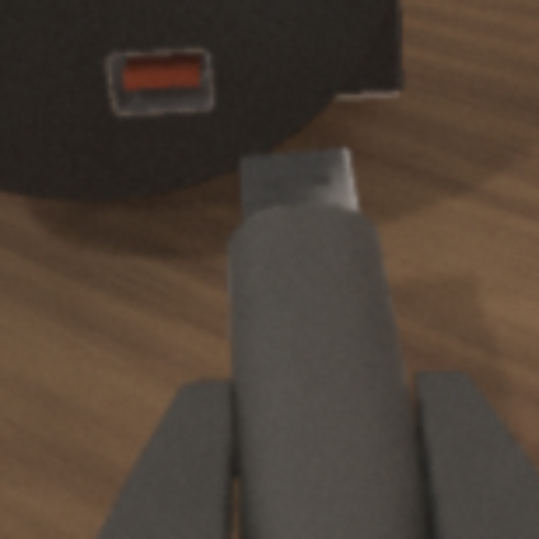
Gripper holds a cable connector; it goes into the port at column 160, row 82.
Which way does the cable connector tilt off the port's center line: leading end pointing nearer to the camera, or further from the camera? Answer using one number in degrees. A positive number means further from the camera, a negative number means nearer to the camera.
-9.9

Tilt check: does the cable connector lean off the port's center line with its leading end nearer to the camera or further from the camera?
Nearer

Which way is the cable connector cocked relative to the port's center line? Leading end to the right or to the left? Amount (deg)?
4.7 degrees left

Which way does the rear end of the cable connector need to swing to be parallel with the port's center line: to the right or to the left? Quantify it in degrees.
4.7 degrees left

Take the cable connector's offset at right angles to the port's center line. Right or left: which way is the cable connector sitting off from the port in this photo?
right

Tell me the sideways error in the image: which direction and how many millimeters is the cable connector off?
Right, 16.7 mm
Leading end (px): (295,176)
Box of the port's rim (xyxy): [108, 51, 212, 112]
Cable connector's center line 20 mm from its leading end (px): (313,333)
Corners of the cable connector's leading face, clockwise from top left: (239,155), (348,146), (349,196), (243,205)
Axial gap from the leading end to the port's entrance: 18.7 mm
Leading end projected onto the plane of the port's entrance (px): (292,85)
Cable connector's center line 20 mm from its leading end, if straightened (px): (299,306)
